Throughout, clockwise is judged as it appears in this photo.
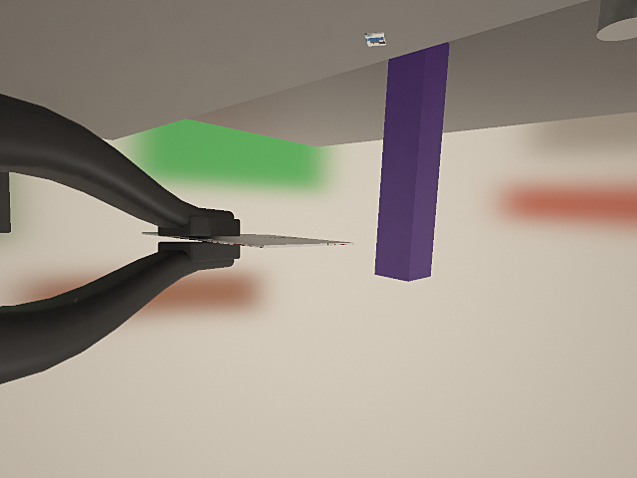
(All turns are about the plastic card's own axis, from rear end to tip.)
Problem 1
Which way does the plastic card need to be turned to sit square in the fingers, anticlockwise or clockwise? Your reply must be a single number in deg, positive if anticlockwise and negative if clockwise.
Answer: 5
